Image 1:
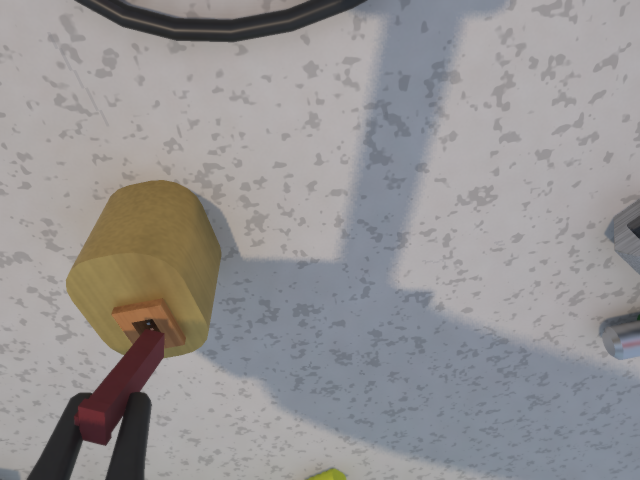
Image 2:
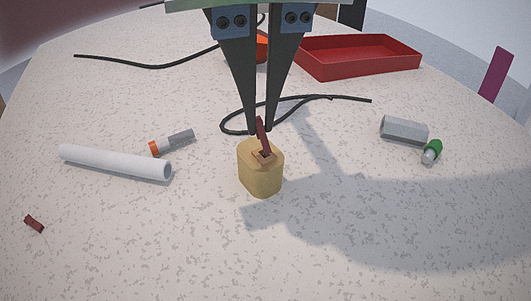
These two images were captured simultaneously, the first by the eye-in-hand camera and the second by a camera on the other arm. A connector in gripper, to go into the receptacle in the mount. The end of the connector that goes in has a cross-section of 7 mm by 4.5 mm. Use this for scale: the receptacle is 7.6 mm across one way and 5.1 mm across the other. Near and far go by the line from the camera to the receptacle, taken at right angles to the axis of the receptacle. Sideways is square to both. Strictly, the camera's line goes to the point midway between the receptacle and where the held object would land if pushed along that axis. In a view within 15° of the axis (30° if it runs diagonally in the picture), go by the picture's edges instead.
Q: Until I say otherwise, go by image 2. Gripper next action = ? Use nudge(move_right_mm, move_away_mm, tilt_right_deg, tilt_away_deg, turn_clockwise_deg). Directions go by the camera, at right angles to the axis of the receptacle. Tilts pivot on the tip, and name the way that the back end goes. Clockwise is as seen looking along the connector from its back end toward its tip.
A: nudge(-2.1, 0.1, 16, -8, -21)
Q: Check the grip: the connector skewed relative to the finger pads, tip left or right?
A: right
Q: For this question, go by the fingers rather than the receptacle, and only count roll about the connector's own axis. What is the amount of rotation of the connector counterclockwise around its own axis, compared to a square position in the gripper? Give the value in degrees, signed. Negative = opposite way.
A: -6
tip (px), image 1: (155, 342)
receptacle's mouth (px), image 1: (148, 331)
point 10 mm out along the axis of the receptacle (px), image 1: (138, 367)
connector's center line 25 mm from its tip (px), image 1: (92, 425)
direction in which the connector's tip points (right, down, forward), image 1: [0.14, -0.41, 0.90]
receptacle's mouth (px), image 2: (264, 153)
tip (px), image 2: (267, 151)
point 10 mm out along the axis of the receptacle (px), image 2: (264, 142)
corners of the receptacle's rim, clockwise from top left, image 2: (257, 151), (264, 148), (270, 155), (264, 158)
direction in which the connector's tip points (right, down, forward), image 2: [0.26, 0.79, 0.56]
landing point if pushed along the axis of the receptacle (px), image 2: (267, 153)
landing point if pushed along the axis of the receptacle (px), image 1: (157, 334)
